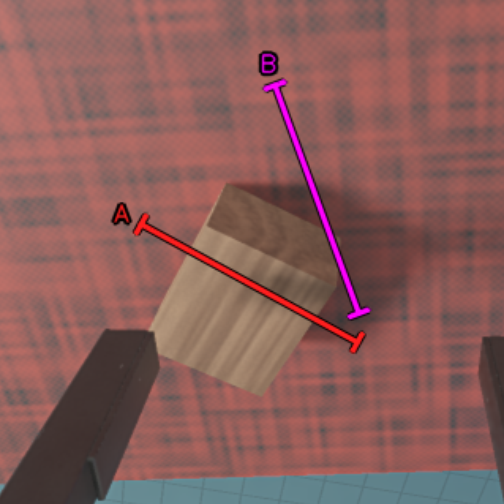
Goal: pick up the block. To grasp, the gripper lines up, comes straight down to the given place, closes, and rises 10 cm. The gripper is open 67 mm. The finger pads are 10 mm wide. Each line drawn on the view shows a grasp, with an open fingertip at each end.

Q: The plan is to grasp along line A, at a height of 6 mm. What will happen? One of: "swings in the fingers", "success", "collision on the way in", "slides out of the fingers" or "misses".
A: success
